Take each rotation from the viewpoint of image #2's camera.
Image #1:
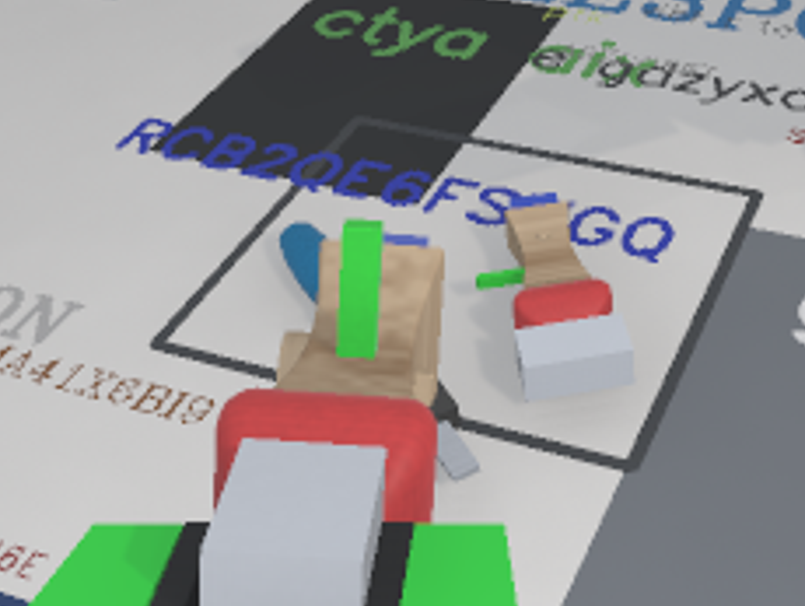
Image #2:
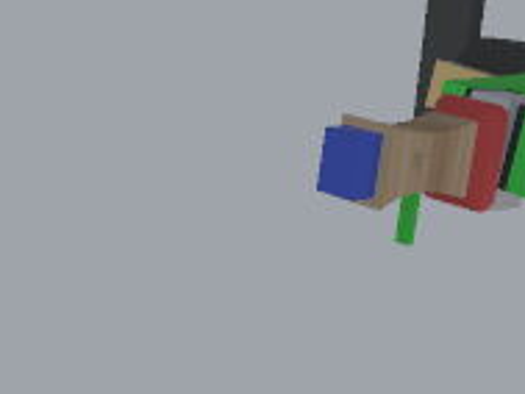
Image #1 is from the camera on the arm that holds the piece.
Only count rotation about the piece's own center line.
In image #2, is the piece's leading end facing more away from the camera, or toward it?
Toward

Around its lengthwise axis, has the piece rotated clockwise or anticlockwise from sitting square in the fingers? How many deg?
4° anticlockwise

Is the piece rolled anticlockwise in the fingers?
Yes
